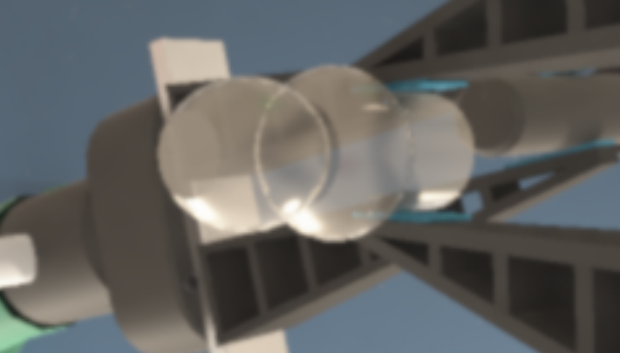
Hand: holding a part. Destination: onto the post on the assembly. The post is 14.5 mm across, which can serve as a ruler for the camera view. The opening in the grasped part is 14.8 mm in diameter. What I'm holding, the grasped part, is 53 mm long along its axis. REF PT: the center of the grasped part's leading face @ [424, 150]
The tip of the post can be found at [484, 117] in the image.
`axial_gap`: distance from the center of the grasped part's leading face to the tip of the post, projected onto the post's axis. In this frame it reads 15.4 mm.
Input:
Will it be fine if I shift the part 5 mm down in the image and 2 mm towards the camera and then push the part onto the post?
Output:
No. That move goes the wrong way. Tilt the part's tail end 2.6° down in the image, pivoting on its leading end. Shift the part 5 mm up in the image and 2 mm towards the camera. Then guide it straight on.

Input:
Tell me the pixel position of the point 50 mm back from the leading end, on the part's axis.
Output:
[207, 154]

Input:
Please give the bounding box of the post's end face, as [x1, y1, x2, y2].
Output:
[456, 84, 513, 150]

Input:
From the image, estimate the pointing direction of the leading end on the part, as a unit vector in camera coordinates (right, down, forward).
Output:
[0.72, 0.01, 0.69]

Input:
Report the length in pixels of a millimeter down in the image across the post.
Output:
5.7

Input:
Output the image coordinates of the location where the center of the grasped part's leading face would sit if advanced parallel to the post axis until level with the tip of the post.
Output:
[476, 146]

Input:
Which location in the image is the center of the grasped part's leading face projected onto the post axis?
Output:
[432, 120]

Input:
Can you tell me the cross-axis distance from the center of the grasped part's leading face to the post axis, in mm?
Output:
5 mm
